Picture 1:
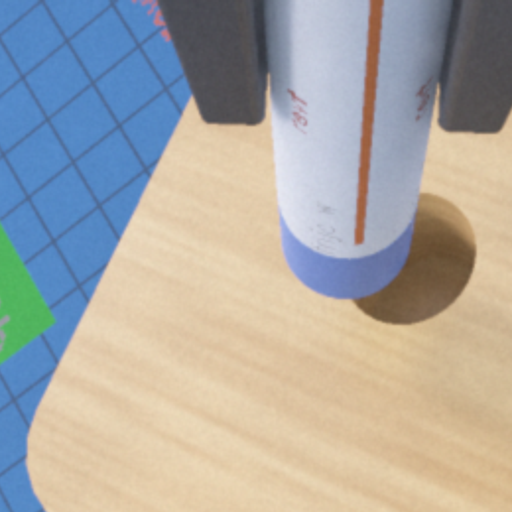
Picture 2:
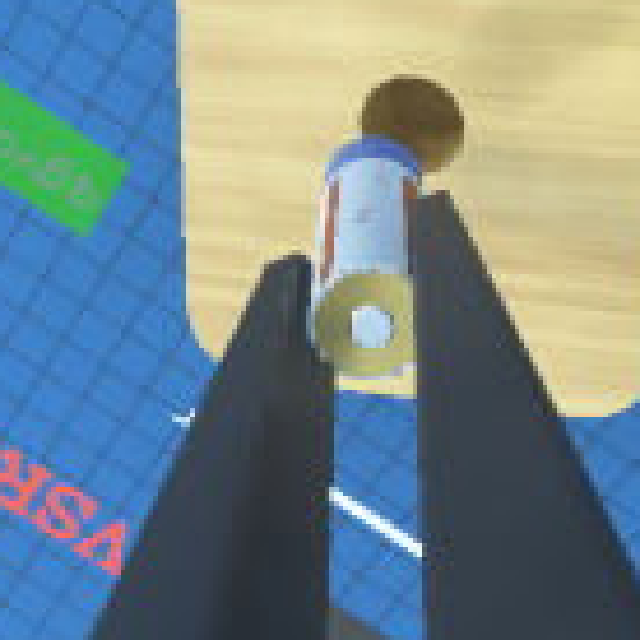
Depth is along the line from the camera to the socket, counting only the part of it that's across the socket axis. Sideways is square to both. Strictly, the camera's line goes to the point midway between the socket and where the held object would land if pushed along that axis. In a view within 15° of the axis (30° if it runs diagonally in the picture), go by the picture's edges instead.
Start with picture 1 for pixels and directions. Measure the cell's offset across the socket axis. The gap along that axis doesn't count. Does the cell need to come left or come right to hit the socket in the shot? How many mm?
Right, 5.4 mm
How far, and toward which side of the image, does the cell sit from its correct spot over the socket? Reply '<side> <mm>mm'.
left 5.4mm
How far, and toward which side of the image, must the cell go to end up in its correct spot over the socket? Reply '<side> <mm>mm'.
right 5.4mm
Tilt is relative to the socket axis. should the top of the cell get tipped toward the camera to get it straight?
no
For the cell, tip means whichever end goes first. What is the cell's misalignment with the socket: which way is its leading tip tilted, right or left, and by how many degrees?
Left, 13 degrees
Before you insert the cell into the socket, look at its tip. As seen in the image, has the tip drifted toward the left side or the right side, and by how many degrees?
The left side, 13 degrees
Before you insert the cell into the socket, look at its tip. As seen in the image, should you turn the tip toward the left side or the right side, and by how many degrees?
The right side, 13 degrees
